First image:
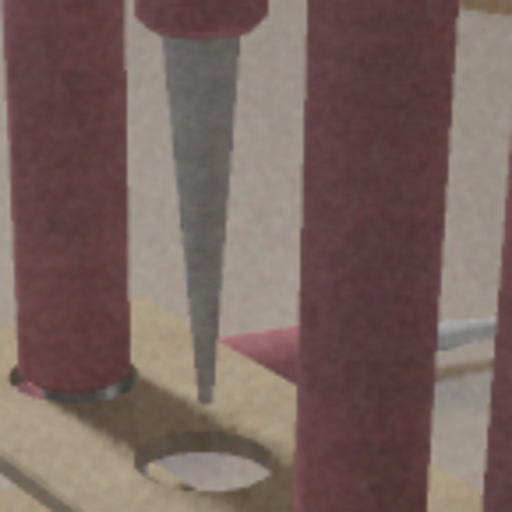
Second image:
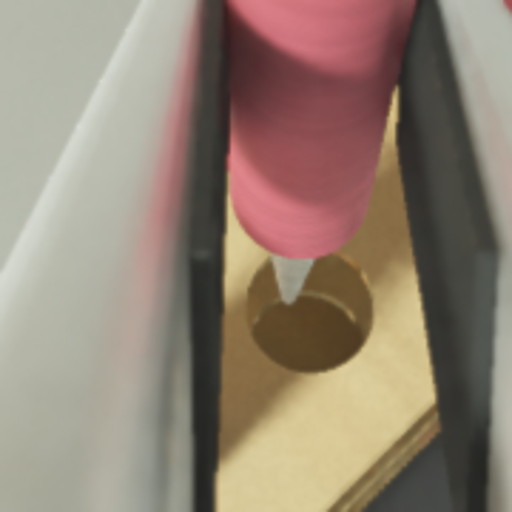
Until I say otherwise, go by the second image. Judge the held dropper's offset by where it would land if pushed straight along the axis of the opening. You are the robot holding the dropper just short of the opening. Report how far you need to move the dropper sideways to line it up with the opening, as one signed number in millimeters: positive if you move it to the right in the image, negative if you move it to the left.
+2 mm
